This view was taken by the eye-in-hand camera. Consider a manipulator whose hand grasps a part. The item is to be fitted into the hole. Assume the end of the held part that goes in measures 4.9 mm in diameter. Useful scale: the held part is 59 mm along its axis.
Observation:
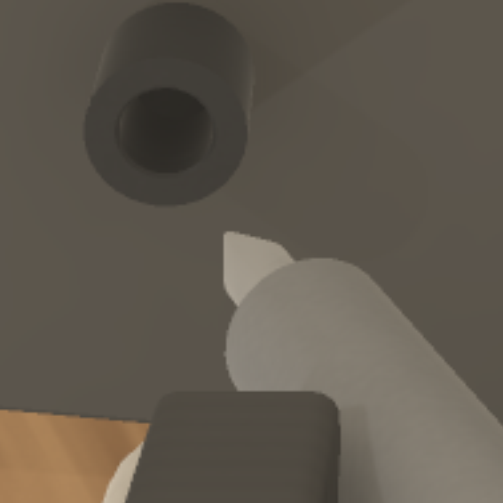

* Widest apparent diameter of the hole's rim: 94 px
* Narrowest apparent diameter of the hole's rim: 85 px
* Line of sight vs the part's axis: 26.8 degrees
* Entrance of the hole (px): x=165, y=132

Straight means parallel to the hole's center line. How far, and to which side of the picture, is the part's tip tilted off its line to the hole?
18.1° to the left

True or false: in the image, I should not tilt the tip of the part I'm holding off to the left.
True
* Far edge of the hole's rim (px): x=159, y=174
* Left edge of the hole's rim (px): x=119, y=126
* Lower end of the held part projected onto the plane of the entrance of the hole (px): x=240, y=139

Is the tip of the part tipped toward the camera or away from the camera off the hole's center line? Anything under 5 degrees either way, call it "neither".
Away

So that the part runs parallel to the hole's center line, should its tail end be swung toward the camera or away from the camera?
Away
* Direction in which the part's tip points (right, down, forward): [-0.44, -0.24, 0.87]
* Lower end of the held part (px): x=228, y=235
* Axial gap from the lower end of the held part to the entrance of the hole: 18 mm
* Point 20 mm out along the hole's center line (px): x=144, y=241
